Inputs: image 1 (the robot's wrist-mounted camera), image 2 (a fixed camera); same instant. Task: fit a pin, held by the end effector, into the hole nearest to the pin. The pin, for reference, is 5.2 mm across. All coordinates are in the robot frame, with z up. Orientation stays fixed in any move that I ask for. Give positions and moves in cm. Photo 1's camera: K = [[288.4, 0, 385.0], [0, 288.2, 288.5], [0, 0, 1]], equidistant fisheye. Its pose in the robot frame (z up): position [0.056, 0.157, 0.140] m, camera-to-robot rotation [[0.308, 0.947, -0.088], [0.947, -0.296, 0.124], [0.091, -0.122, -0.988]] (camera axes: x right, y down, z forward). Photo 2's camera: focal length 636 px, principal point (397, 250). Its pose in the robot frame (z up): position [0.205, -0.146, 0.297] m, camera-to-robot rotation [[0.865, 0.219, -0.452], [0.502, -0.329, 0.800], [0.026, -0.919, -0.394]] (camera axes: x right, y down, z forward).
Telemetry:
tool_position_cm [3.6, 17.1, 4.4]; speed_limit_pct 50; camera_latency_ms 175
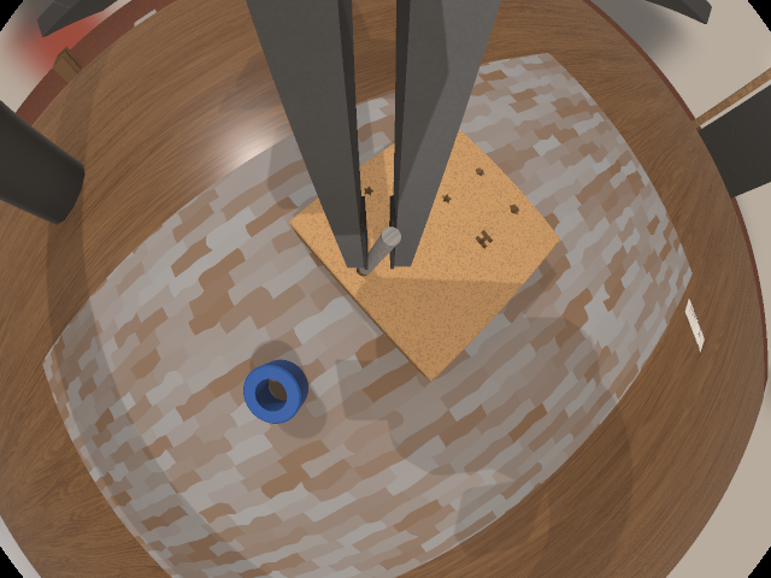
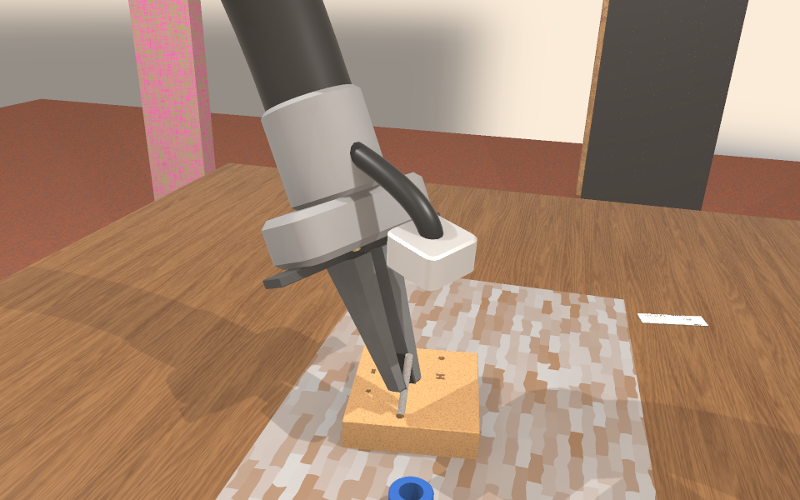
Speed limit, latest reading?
50%
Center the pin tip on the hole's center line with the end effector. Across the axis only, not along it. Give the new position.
[3.6, 17.0, 4.4]
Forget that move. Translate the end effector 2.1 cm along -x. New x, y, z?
[1.5, 17.1, 4.4]
